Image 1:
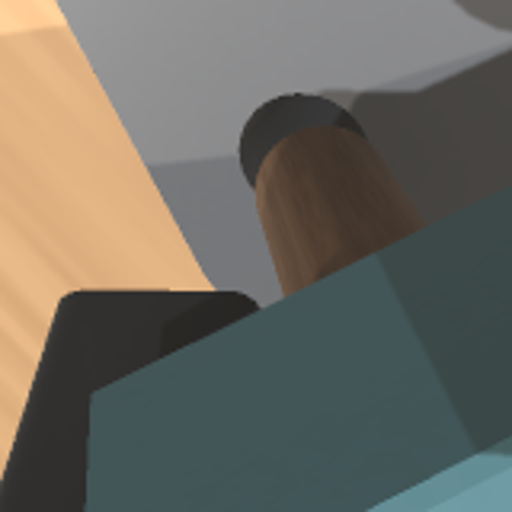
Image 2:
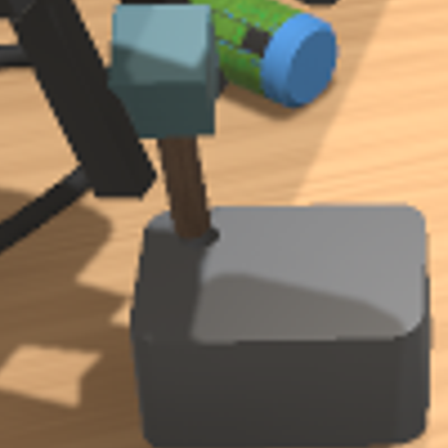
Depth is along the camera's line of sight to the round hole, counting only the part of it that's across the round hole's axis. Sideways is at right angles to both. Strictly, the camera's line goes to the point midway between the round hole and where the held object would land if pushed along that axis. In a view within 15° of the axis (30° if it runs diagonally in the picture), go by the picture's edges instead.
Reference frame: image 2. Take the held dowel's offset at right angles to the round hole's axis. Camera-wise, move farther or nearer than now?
Farther
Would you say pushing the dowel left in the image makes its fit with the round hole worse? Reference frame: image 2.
Yes
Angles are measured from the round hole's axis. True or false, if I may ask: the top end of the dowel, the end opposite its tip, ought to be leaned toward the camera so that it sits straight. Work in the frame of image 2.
False
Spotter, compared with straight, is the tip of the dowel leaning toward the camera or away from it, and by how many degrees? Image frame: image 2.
Away from the camera, 20.8°
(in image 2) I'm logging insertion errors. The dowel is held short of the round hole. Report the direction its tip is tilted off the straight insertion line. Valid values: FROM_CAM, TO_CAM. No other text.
FROM_CAM
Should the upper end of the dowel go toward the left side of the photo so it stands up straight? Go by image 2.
No
